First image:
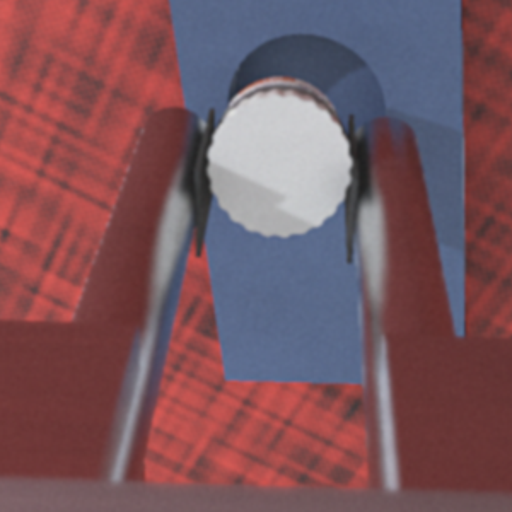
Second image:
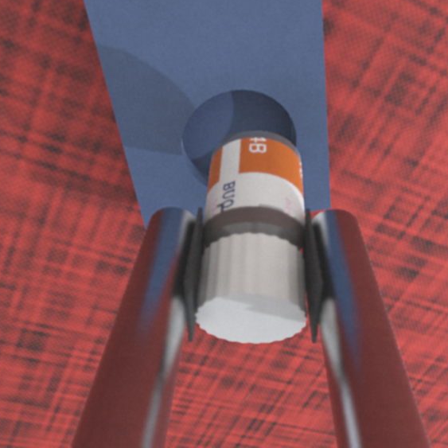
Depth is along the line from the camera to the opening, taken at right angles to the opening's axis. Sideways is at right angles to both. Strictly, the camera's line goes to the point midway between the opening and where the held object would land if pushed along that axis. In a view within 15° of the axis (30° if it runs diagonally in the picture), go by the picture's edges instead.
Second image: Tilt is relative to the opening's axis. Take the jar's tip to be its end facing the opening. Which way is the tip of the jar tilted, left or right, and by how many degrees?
Right, 13 degrees
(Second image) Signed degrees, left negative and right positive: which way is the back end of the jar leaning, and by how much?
-13°
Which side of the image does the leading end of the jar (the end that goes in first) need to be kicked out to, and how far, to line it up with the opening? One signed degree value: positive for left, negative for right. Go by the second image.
13°
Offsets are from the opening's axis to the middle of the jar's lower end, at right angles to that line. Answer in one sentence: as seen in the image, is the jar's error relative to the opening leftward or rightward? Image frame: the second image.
Its error is rightward.
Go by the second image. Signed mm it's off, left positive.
-3.2 mm
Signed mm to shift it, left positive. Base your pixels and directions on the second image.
3.2 mm
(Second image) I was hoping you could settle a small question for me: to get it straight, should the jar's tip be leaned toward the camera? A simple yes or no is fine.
No
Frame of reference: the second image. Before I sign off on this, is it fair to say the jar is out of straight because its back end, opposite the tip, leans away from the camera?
Yes
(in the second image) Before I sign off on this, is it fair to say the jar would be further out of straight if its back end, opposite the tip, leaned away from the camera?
Yes
